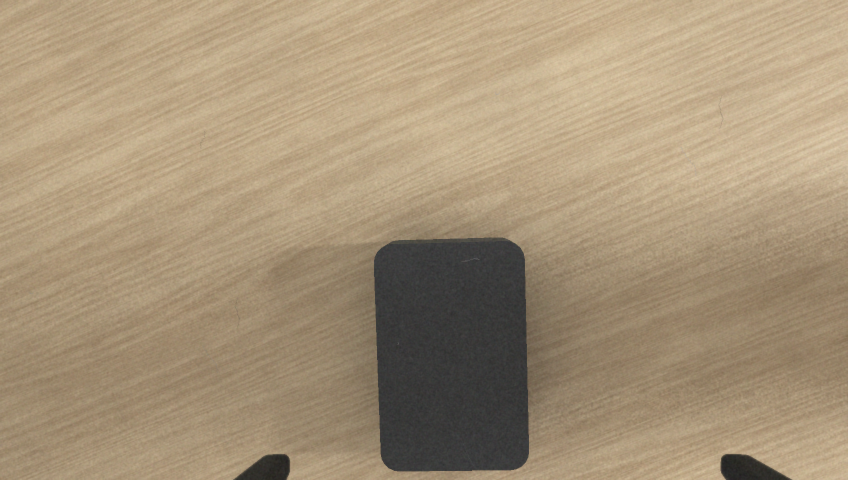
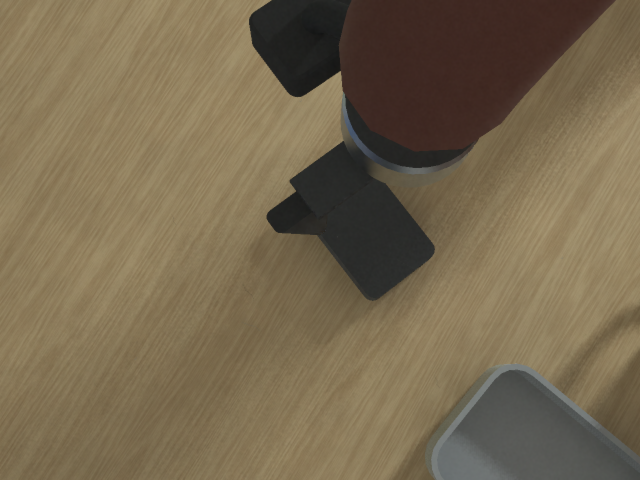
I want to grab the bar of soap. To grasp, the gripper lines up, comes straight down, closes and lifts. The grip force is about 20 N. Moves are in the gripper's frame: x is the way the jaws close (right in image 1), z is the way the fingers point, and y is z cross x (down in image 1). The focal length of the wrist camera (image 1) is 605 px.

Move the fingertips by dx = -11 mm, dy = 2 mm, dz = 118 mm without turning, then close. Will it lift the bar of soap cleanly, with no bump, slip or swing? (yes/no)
yes
